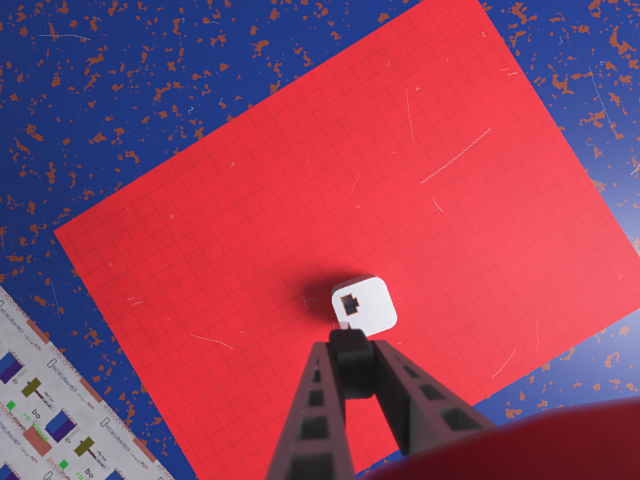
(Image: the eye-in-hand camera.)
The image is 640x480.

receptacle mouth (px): (349, 304)
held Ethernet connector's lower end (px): (340, 334)
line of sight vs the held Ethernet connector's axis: 23°
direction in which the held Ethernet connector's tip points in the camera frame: [-0.08, -0.05, 1.00]
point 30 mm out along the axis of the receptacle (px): (353, 318)
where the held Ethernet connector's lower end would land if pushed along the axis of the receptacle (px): (336, 304)
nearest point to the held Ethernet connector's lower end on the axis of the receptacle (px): (359, 335)
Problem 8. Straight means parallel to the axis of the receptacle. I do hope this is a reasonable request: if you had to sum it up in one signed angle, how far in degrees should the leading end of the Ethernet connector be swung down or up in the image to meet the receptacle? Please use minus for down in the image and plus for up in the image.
-3°
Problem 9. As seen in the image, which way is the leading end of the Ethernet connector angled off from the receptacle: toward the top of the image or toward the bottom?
top
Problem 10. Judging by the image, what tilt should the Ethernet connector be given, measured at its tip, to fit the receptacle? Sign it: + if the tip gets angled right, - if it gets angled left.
6°
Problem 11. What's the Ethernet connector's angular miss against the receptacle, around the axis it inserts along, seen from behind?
20 degrees clockwise
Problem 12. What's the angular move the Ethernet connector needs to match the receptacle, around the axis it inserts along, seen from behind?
20 degrees counterclockwise
